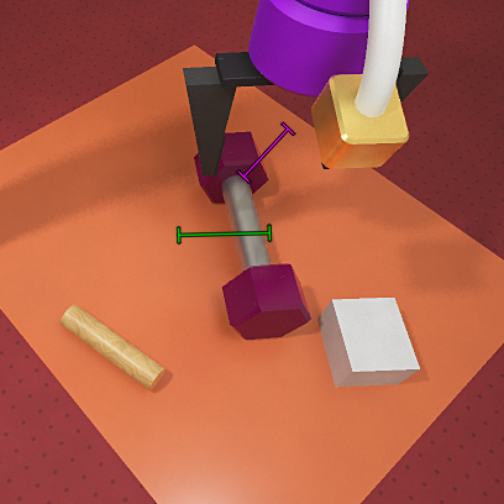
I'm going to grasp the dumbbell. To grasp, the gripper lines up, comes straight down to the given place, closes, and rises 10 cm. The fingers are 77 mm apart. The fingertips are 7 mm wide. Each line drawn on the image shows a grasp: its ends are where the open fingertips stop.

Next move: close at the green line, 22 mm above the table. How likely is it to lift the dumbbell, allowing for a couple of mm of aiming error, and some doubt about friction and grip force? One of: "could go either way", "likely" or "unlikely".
likely
